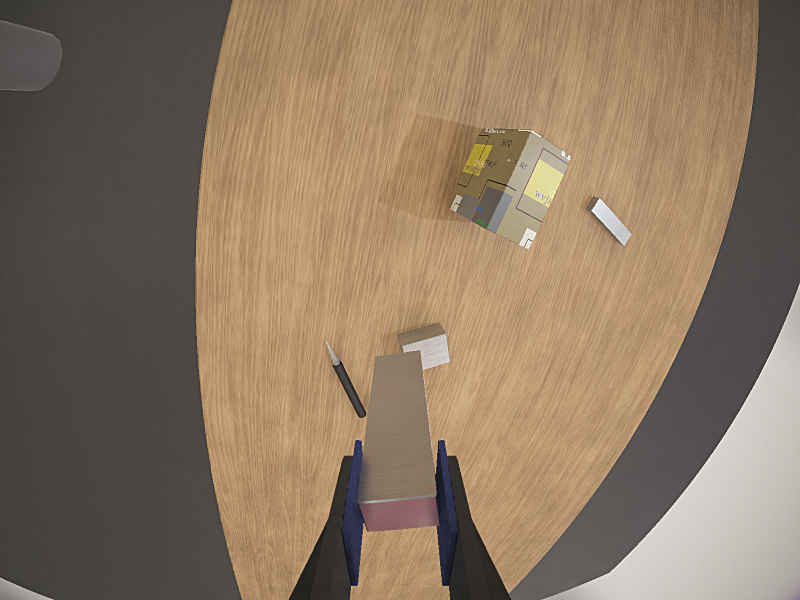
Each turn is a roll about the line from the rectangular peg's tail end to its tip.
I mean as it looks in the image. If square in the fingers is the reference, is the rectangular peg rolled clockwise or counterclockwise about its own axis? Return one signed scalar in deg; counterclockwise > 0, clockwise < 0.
9

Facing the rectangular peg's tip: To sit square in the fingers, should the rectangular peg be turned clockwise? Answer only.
no

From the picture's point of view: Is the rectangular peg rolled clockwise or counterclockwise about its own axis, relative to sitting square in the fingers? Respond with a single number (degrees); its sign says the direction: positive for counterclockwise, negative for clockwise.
9
